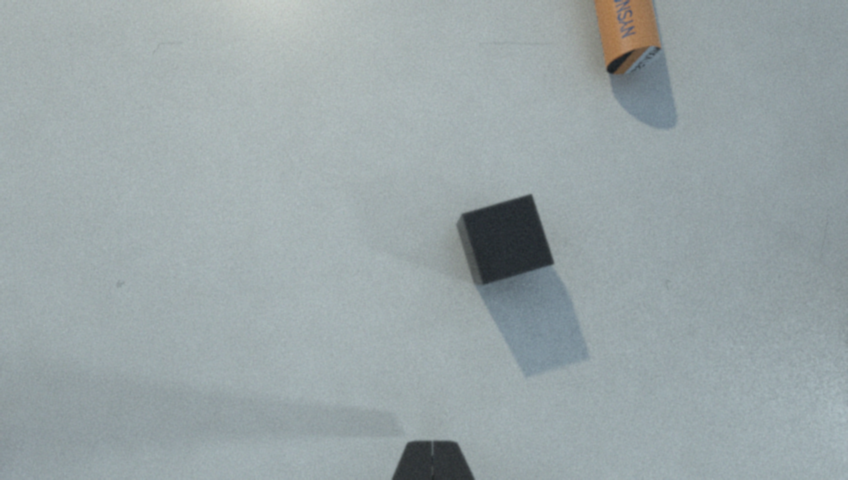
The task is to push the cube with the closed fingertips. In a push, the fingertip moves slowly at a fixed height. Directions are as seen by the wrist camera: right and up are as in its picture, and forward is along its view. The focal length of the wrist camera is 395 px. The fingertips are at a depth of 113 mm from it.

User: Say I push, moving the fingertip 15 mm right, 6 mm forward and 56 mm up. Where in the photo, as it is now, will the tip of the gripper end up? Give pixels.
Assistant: (480, 254)

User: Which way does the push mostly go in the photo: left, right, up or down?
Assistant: up

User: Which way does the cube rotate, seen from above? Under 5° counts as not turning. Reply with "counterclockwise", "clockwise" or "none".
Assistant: clockwise

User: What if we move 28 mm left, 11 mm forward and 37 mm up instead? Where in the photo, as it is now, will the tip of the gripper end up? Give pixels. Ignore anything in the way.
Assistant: (344, 311)

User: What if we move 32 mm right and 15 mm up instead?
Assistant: (543, 396)

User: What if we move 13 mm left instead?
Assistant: (388, 448)

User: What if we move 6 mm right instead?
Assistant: (452, 448)
